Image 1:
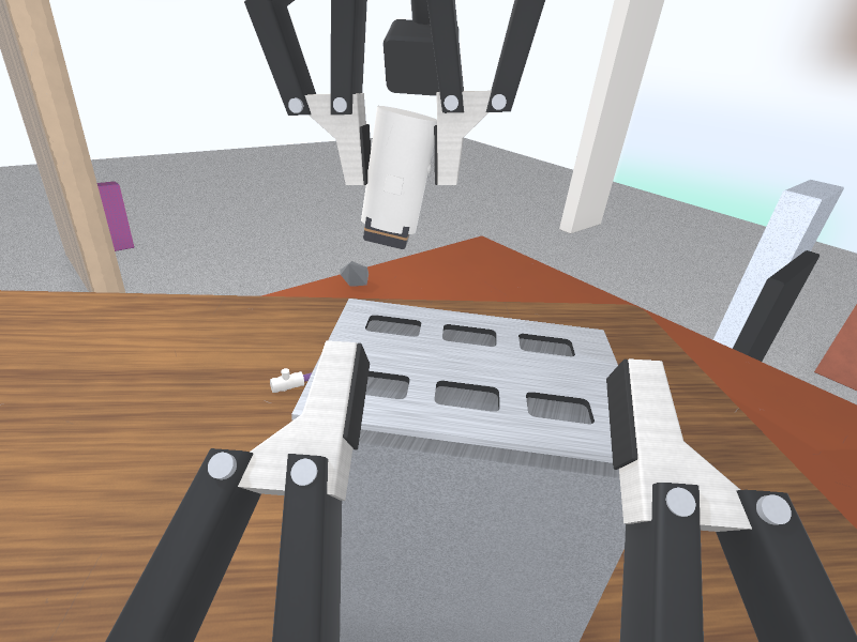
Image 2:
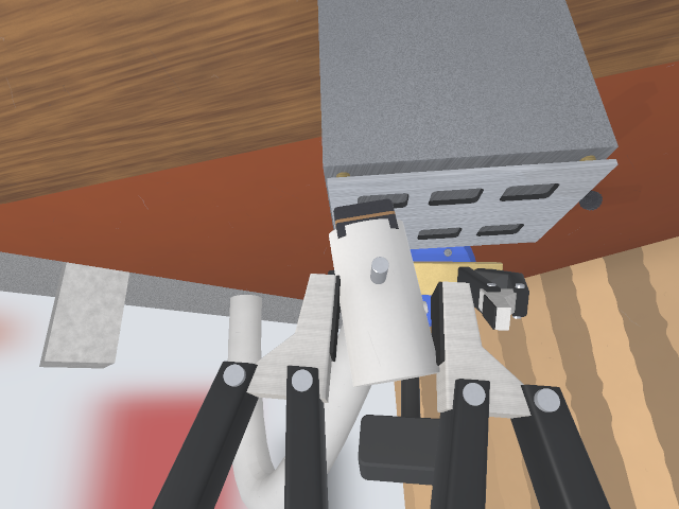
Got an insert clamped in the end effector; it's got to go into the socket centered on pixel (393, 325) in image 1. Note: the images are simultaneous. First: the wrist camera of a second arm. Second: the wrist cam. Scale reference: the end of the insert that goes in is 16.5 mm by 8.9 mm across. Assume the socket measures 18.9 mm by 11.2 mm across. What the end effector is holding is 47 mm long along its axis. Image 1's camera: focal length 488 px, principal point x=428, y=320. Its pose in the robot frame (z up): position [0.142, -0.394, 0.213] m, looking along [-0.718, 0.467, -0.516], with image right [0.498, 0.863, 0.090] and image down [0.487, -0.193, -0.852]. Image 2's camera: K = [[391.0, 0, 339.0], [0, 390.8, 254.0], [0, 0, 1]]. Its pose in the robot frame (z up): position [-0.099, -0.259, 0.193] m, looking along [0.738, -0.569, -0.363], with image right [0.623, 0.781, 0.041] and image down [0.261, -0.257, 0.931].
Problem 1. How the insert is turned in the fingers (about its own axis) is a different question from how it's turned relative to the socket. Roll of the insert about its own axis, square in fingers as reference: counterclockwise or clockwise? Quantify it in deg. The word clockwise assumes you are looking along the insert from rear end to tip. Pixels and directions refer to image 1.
0°

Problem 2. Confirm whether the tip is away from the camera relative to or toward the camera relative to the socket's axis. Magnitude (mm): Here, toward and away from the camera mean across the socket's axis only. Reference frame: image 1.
31.3 mm away

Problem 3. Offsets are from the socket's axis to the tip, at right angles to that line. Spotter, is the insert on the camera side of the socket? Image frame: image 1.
No

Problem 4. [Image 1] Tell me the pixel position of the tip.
x=385, y=241

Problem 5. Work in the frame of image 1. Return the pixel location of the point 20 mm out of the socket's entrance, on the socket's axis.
x=396, y=274

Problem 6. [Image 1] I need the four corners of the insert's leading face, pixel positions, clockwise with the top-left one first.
x=368, y=232, x=407, y=241, x=403, y=249, x=363, y=240

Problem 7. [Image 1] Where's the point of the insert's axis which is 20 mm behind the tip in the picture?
x=394, y=190

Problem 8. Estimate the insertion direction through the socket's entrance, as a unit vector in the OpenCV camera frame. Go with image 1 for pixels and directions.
[-0.09, 0.85, 0.52]

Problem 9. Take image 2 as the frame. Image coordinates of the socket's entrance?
x=382, y=202

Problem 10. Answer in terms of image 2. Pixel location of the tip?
x=362, y=210

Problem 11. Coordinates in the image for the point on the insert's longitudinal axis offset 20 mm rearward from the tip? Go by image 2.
x=375, y=275

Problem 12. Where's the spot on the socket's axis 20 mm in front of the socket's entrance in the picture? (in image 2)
x=387, y=251

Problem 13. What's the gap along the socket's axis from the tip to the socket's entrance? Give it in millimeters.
18.7 mm

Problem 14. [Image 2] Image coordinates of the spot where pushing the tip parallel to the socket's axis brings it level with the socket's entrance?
x=358, y=155

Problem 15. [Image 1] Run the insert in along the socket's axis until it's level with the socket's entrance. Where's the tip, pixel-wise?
x=383, y=284

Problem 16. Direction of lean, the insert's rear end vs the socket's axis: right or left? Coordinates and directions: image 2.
Right

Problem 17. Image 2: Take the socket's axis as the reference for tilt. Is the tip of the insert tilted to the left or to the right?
The tip is tilted to the left.

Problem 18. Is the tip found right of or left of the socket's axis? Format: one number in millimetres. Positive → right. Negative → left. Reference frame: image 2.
-6.9
